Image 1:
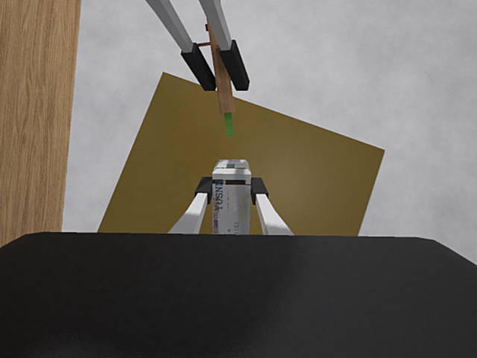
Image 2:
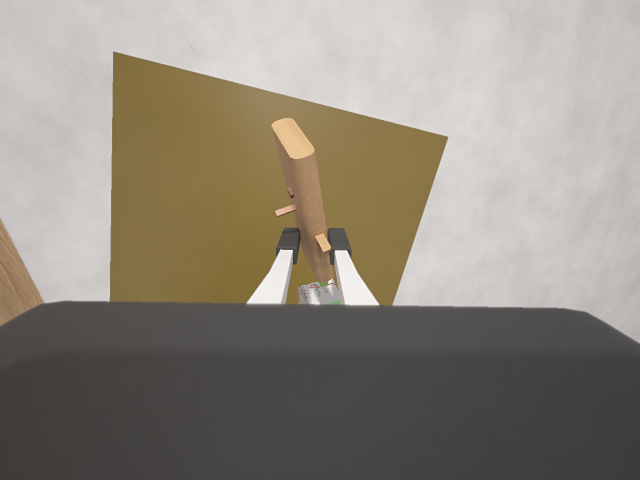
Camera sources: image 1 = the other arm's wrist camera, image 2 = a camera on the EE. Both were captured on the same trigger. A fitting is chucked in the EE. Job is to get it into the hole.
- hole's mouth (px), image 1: (230, 165)
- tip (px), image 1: (230, 135)
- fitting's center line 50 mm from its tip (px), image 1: (219, 52)
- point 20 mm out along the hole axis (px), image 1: (230, 133)
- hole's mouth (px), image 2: (328, 314)
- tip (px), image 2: (320, 277)
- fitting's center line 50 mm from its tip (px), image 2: (307, 213)
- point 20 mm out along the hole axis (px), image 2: (329, 292)
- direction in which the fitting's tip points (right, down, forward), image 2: [0.13, 0.64, 0.76]
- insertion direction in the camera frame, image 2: [0.00, 0.71, 0.71]
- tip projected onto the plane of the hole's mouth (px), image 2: (320, 297)
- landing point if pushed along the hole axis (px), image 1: (230, 162)

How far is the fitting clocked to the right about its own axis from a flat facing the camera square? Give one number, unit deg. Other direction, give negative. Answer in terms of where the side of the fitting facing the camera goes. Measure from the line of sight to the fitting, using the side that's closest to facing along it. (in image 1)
1

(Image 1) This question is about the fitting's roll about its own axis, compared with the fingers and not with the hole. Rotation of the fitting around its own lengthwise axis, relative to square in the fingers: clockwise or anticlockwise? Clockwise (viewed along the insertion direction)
anticlockwise

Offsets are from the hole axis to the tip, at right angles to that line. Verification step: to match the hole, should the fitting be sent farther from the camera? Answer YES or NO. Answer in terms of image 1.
NO

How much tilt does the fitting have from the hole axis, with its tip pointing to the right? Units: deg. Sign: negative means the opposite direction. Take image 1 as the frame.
9

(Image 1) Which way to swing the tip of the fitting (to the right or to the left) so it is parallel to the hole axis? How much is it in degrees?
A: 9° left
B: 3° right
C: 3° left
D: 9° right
A

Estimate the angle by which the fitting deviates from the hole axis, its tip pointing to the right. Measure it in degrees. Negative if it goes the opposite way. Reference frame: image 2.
7

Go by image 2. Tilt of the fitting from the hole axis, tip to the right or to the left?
right

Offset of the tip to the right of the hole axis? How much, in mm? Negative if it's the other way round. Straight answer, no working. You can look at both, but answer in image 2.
-5.0

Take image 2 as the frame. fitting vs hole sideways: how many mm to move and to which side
5.0 mm, right
